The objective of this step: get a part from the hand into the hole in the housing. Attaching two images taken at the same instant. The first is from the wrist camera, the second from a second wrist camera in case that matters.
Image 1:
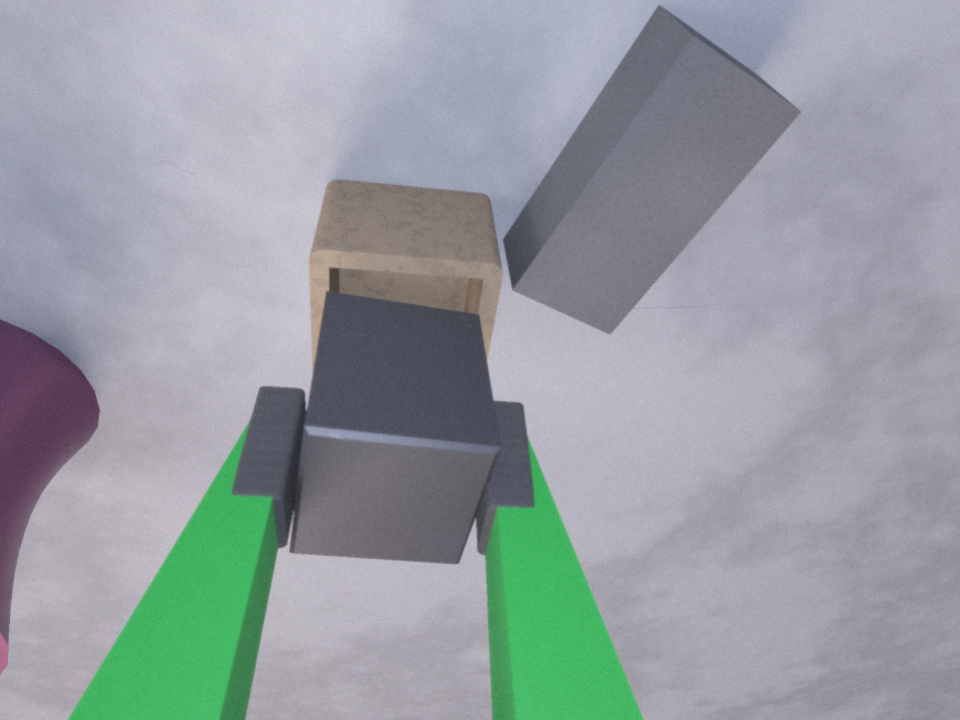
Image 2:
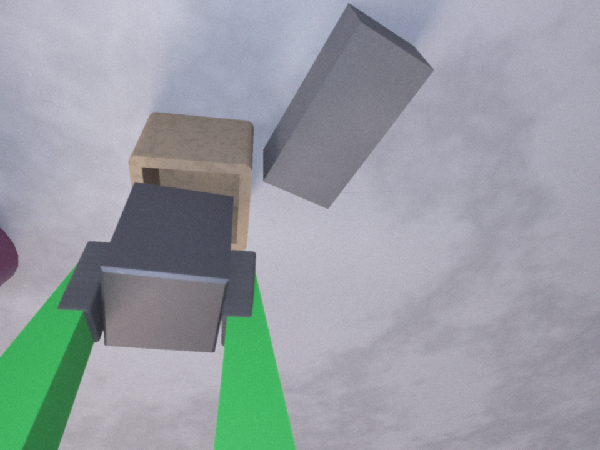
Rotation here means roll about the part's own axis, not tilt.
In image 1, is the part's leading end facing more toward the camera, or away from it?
away
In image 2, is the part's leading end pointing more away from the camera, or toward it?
away
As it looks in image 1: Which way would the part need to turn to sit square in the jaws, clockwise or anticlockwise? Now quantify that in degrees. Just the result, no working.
6° anticlockwise
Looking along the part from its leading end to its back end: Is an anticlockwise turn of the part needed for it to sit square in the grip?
no
